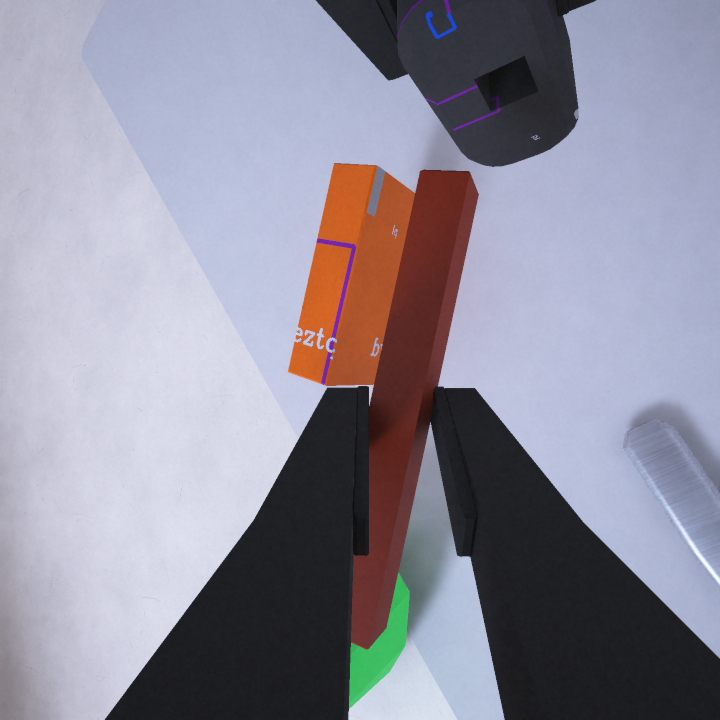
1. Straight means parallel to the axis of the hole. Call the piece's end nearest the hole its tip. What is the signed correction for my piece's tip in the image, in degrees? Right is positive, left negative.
-15°

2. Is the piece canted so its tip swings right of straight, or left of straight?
Right

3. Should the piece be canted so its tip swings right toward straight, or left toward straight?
Left

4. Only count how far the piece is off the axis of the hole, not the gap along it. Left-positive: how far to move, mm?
-9.4 mm

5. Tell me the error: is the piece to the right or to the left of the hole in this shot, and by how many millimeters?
To the left, 9.4 millimeters

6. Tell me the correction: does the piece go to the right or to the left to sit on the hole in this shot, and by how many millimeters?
To the right, 9.4 millimeters

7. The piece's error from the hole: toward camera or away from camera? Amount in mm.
Toward camera, 3.6 mm.

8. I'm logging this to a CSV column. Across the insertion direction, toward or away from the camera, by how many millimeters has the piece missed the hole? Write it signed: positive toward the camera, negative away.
3.6

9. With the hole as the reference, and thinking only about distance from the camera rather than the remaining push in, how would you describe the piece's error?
Closer to the camera than the target

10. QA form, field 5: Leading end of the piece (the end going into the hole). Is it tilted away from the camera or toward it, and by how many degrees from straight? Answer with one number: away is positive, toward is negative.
-11°

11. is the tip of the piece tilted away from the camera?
no

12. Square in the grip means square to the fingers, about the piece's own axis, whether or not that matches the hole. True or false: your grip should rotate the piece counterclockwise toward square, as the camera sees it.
False

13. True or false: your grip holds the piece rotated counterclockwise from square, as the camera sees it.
True

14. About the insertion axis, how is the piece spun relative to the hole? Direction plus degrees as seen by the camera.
CW 12°
